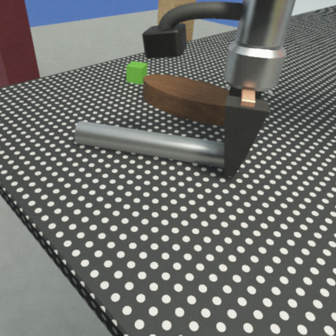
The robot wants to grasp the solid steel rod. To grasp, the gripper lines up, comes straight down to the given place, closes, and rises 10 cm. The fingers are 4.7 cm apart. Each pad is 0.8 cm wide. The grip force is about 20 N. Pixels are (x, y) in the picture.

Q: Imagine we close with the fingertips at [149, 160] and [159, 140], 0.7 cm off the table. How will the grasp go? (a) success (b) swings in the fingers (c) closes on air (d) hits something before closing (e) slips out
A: a
